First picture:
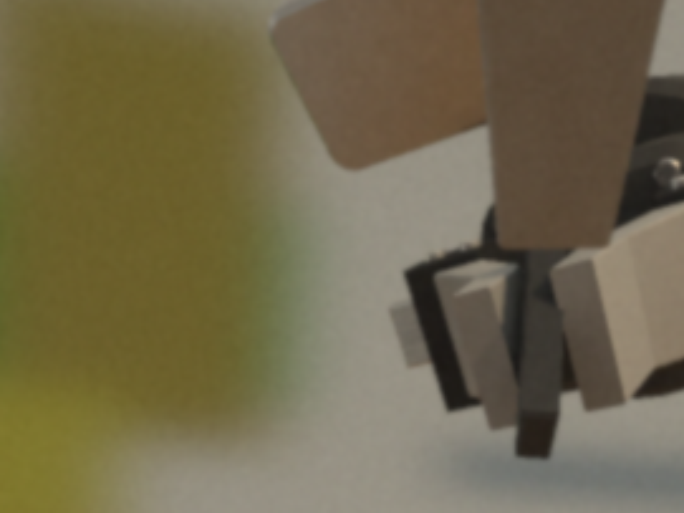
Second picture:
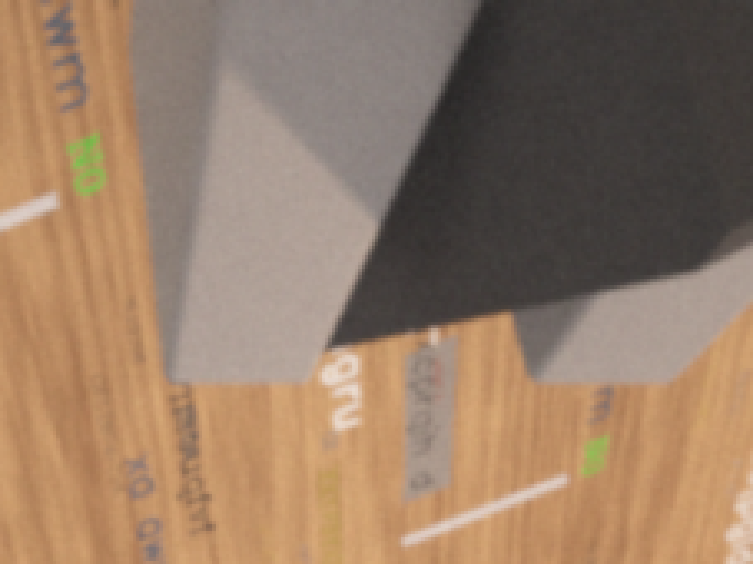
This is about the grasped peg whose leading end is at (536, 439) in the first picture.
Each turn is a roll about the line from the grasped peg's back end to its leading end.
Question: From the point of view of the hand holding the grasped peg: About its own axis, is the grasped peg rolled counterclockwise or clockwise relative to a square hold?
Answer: Counterclockwise

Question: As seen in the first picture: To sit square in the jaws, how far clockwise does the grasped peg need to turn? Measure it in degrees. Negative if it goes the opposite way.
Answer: -27.1

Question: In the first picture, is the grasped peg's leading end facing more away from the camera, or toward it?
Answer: Toward

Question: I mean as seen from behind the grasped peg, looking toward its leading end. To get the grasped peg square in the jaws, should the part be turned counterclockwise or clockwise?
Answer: Clockwise
